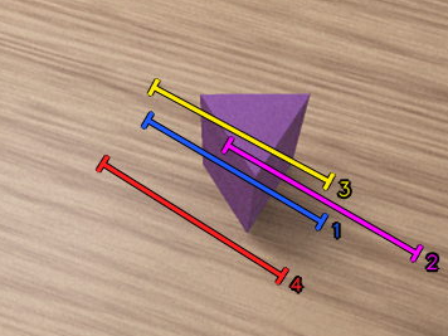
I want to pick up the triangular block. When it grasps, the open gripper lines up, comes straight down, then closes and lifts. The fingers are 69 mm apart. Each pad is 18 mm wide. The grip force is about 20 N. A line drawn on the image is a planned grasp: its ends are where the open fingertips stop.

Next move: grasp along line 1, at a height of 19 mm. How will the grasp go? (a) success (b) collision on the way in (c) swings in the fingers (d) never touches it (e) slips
a
